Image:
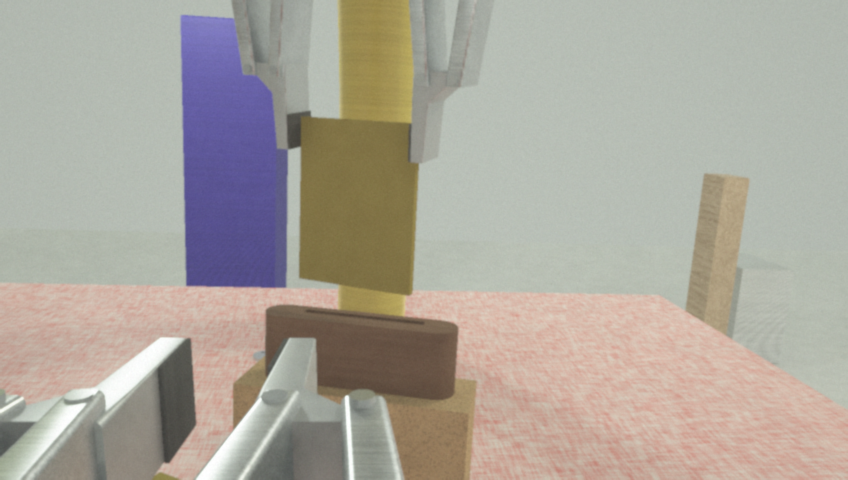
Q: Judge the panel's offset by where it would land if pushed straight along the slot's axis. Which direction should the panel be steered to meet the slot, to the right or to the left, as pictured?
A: It should be steered to the right.
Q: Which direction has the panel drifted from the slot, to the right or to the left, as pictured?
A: It has drifted to the left.
